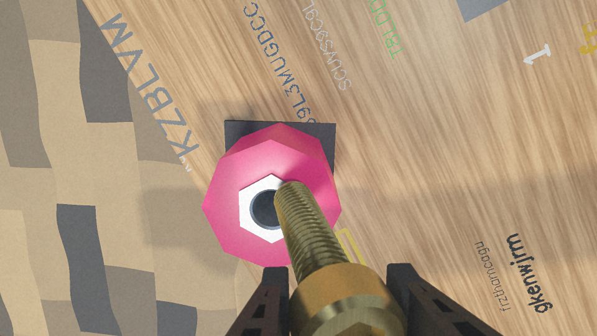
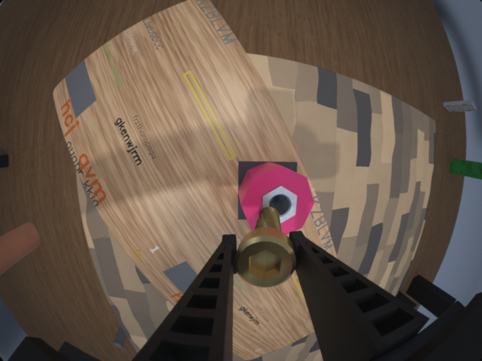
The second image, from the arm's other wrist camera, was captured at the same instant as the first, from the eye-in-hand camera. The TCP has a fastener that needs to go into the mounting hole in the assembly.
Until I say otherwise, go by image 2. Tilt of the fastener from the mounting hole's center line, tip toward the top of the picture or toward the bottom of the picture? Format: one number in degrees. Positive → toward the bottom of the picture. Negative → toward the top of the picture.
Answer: 4

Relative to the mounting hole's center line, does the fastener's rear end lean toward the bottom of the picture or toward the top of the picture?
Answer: up

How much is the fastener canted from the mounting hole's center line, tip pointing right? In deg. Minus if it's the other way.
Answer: 13

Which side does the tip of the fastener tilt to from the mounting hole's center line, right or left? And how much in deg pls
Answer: 13 degrees right

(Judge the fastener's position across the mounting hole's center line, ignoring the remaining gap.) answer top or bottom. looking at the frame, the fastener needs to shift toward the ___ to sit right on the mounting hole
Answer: top

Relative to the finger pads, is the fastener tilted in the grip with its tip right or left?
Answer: right
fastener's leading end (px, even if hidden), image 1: (292, 198)
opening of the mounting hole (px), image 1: (271, 210)
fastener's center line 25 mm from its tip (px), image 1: (302, 222)
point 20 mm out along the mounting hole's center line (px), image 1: (267, 227)
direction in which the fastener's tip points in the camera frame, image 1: [-0.20, -0.35, 0.92]
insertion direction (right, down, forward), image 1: [0.02, -0.28, 0.96]
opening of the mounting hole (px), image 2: (279, 205)
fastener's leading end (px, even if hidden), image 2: (268, 216)
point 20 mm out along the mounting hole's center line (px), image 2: (285, 212)
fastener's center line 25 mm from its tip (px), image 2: (268, 224)
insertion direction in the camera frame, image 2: [-0.06, -0.16, 0.99]
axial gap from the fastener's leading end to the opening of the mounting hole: 4.6 mm
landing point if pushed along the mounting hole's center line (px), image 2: (268, 214)
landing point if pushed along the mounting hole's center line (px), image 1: (292, 194)

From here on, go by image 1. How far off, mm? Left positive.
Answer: -9.6 mm

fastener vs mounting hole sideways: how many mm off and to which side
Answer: 9.6 mm, right
